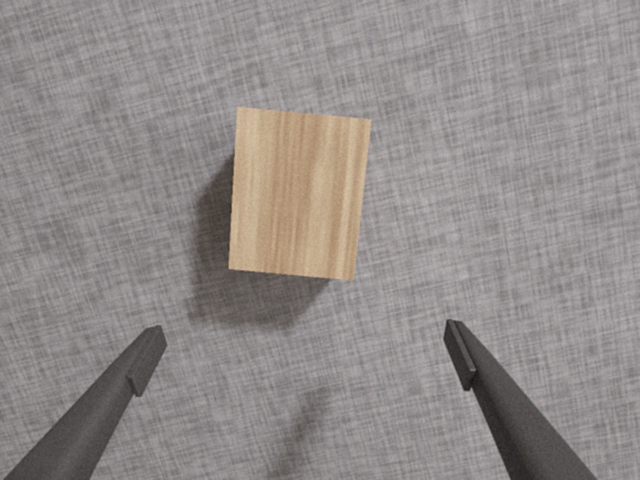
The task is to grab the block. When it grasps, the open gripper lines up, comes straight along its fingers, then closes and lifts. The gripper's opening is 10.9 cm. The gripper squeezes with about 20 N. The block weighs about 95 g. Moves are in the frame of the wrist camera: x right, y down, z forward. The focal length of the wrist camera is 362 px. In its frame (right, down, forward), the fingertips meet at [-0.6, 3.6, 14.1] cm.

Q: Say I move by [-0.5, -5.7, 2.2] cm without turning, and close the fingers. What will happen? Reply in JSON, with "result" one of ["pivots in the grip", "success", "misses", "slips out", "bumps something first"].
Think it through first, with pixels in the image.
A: Open fingertips: [175, 196] and [416, 189]
Their height above the table: 3.3 cm
Way in: clear.
The fingers overlap it by 1.1 cm from their tips.
Width at the pads: 5.7 cm
Once gripped, the pads press on it about 5° from head-on.
Weight: about 95 g
Center of mass: [300, 195]
The pads can hold that.
Answer: {"result": "success"}

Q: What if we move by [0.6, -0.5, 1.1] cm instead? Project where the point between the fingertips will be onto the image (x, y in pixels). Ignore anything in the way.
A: [319, 312]
